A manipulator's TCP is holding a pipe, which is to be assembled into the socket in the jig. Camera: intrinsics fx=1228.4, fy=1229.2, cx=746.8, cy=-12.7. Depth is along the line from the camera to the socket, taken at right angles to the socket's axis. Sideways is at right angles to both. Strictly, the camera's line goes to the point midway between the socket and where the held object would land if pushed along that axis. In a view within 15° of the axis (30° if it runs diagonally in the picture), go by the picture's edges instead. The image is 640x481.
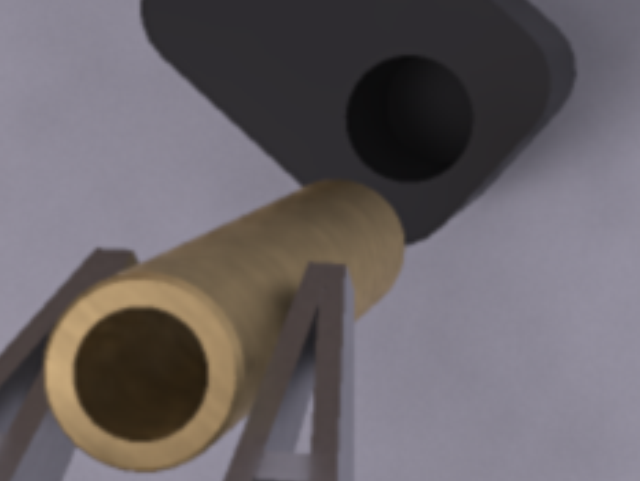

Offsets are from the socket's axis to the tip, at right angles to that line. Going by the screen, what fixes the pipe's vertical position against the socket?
Bring it higher
